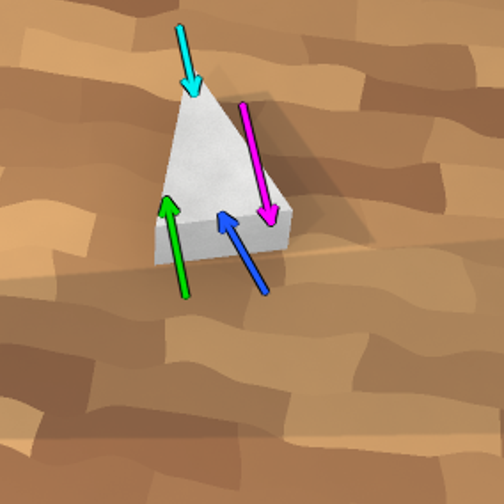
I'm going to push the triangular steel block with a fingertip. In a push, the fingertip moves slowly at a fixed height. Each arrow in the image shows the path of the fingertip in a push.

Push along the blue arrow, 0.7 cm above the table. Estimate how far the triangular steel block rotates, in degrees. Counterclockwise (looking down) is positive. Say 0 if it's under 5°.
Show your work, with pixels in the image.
The push goes from [265, 292] to [221, 215].
In the image, it goes mostly up.
The center of mass is at [210, 183]. Projected to the push's height, it's at [210, 194].
The push's line passes through the center of mass.
Pushing up, through the center of mass, slides it with almost no turn.
Answer: 0
